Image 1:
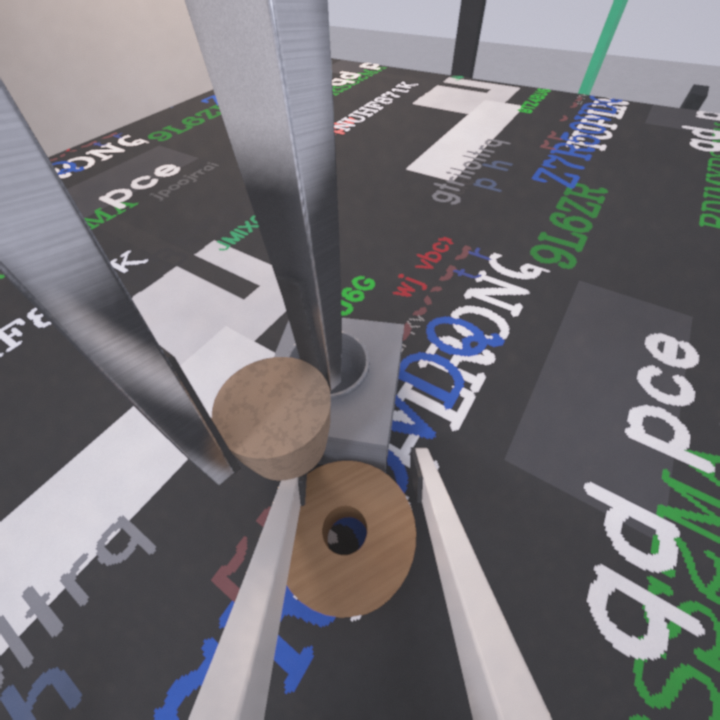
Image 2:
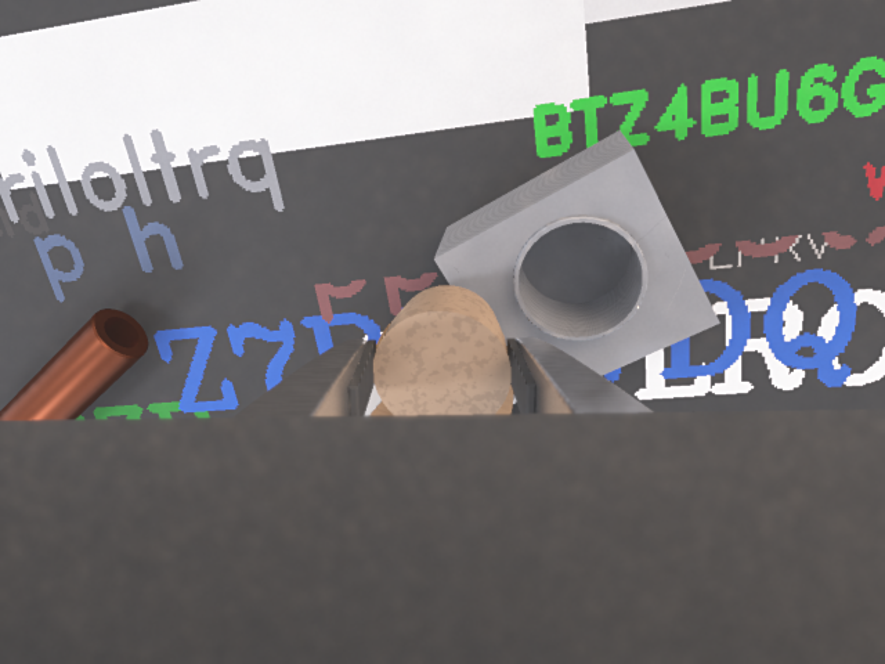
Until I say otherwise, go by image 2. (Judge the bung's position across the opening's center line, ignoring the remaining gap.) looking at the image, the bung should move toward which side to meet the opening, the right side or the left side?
the right side
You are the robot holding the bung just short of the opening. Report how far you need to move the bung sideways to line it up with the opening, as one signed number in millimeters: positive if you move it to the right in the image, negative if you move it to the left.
+32.5 mm
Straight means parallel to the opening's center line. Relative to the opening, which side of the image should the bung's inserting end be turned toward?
Right
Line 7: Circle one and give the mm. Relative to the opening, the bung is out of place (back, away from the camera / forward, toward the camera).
Back, away from the camera, 15.3 mm
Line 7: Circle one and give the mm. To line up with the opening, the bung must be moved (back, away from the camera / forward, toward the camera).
Forward, toward the camera, 15.3 mm
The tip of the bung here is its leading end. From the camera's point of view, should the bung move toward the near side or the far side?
Toward the near side.
